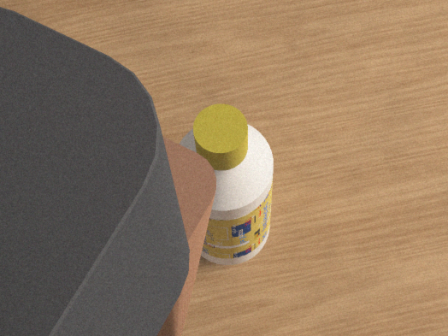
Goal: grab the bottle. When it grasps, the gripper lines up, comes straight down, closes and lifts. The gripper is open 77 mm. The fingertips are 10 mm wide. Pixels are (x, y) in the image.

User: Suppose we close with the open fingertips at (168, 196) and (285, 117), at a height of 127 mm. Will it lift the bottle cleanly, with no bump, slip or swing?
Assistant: Yes.
